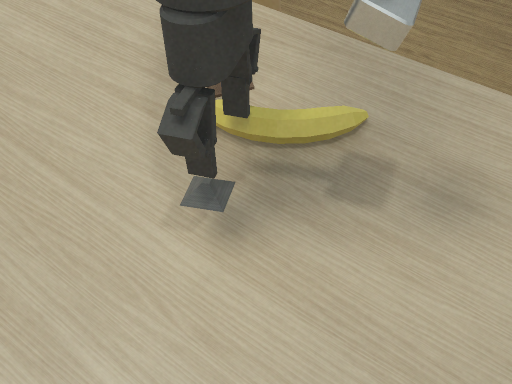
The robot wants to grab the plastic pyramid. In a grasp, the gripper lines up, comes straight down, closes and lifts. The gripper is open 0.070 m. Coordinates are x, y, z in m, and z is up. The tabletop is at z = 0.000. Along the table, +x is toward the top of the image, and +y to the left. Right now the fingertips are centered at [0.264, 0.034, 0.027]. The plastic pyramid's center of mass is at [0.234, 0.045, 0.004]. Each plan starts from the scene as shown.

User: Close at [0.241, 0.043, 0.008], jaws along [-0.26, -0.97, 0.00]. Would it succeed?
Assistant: No

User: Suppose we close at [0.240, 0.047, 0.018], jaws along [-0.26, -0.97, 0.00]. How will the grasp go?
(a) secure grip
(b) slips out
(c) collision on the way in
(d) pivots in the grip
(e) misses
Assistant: e
